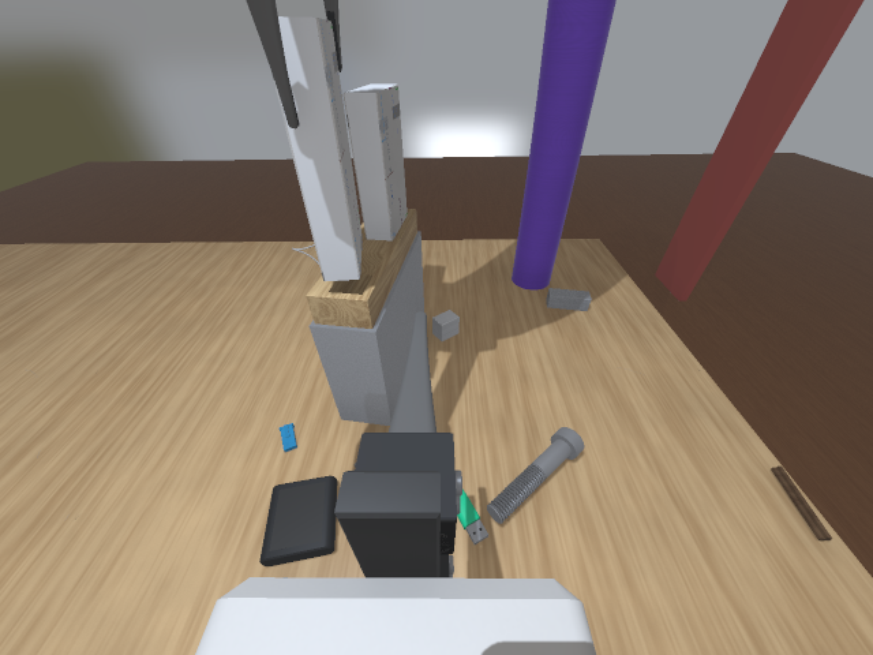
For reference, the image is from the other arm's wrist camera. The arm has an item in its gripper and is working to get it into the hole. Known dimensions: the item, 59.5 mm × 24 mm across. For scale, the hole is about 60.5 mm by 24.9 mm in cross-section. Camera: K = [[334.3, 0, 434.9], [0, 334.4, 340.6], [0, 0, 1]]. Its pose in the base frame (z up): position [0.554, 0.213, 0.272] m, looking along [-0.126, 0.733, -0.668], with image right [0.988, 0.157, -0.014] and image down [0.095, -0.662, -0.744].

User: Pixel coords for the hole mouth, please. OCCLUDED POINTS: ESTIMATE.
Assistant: (359, 271)

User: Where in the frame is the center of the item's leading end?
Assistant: (344, 258)

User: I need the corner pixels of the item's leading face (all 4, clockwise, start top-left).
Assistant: (332, 240), (361, 239), (359, 279), (324, 281)

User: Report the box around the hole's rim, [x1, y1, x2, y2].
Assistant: [328, 251, 385, 294]

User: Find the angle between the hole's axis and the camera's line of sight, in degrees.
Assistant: 61°

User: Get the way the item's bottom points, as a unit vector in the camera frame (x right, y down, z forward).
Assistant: [-0.01, 0.73, 0.68]

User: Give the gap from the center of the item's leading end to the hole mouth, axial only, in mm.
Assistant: 12.3 mm

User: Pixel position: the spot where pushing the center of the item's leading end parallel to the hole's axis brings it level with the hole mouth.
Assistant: (348, 273)

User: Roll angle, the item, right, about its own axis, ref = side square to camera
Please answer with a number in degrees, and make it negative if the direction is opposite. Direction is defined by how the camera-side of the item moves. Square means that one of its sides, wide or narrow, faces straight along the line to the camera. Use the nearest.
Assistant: -9

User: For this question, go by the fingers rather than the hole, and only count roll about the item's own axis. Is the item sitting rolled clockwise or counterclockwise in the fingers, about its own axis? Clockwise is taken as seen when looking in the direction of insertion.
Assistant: Counterclockwise

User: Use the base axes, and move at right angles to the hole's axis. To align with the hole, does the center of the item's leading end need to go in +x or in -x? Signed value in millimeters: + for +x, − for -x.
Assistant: 7.5

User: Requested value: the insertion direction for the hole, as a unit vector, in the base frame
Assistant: [0.00, 0.00, -1.00]

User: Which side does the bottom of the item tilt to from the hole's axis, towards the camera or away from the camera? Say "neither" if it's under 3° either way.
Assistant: neither

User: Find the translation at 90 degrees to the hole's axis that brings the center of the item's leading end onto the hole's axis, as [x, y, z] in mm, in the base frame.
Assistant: [7.5, 3.9, 0.0]

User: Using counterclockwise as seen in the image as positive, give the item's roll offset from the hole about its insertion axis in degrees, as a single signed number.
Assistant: 17

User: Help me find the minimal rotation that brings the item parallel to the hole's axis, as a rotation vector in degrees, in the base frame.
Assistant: [-1, -2, 0]

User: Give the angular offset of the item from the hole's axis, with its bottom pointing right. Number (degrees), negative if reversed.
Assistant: -1
